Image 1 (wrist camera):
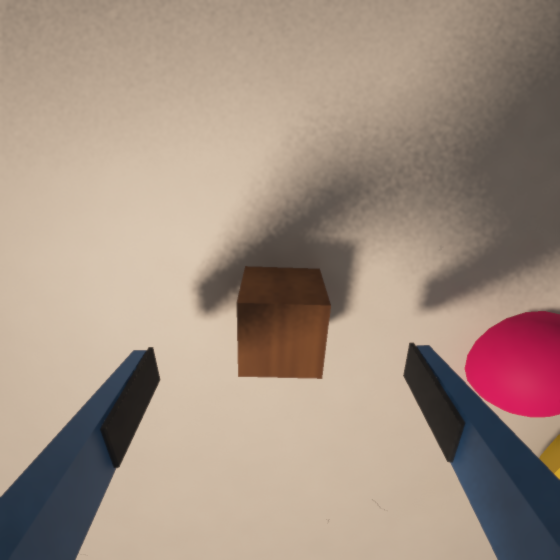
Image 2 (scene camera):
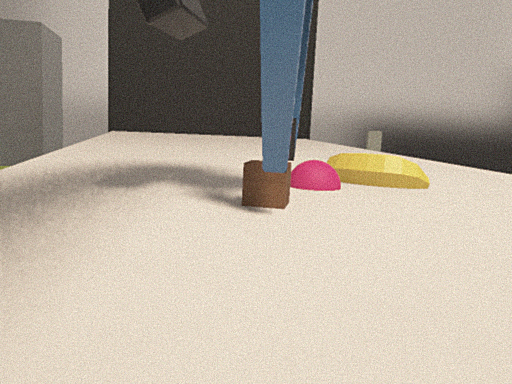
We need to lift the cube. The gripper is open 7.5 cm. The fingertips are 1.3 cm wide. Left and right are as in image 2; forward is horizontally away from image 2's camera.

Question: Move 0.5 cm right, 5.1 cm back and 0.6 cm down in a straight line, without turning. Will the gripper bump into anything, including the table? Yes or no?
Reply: Yes
